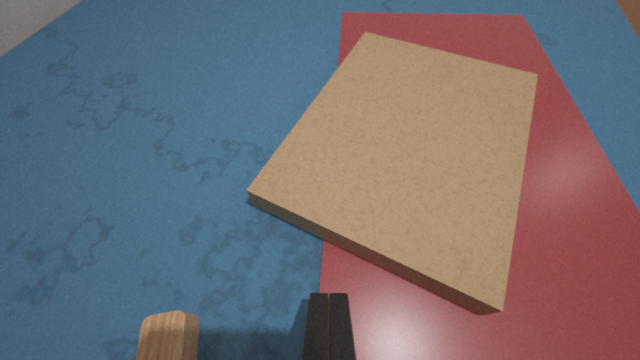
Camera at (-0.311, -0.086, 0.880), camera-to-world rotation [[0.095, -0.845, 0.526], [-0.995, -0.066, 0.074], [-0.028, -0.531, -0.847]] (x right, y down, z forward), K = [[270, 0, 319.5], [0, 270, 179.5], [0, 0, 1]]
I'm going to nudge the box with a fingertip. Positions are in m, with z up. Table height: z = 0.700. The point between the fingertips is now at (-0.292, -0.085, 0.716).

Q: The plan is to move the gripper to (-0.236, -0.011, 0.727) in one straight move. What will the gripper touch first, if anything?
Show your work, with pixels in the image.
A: Path of the gripper's tip: (328, 307) to (222, 198)
Height above the table: 0.016 m to 0.027 m
Nothing is in the way.
Answer: Nothing
